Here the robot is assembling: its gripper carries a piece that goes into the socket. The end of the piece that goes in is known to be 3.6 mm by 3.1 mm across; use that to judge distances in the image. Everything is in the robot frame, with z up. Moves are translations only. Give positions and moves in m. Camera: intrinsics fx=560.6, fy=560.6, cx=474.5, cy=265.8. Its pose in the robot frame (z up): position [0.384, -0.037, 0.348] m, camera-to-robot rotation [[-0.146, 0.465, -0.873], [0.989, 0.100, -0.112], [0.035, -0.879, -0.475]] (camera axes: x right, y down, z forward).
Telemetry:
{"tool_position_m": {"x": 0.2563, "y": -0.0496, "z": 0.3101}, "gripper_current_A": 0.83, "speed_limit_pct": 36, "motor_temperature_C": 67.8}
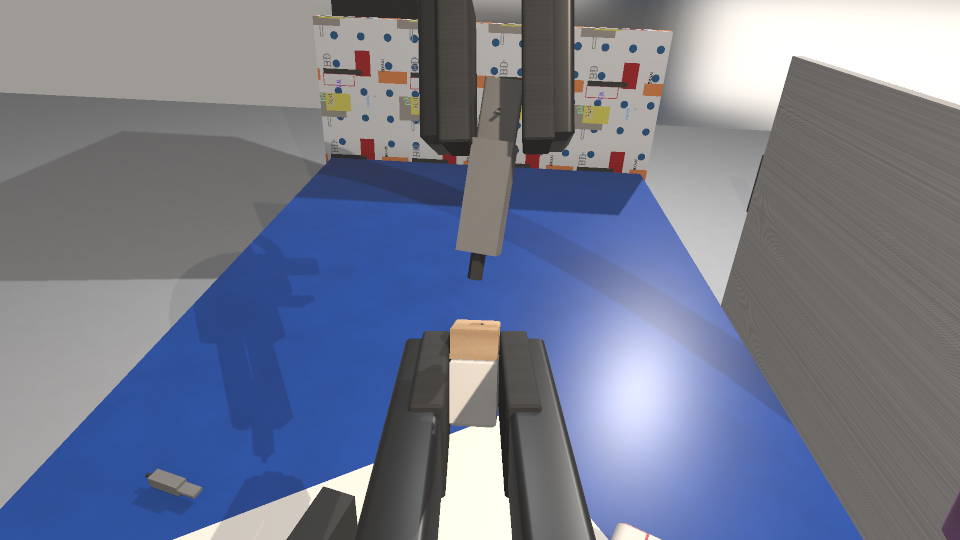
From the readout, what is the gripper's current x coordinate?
0.2563 m

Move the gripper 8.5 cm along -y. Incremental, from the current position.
{"x": 0.0000, "y": -0.0850, "z": 0.0000}
